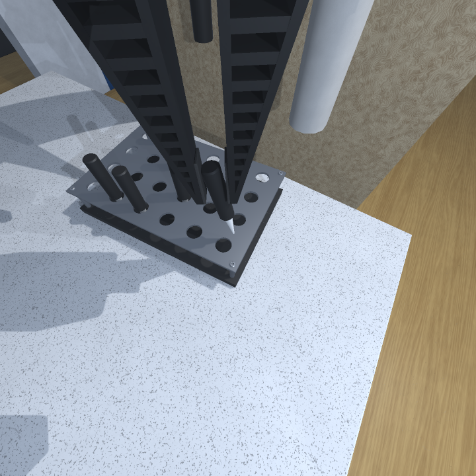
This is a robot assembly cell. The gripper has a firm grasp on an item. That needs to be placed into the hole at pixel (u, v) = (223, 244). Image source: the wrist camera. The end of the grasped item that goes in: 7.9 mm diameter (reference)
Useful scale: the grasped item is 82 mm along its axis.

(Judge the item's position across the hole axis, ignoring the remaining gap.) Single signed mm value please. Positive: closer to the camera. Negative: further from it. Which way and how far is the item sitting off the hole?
-7
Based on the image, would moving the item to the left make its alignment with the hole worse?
No
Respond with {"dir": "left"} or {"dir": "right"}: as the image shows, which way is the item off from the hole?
{"dir": "right"}
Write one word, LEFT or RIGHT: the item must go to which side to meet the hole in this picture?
LEFT
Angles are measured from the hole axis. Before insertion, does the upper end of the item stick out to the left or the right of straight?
left
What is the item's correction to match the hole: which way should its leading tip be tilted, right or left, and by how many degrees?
Left, 11 degrees
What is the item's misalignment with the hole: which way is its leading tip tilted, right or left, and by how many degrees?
Right, 11 degrees
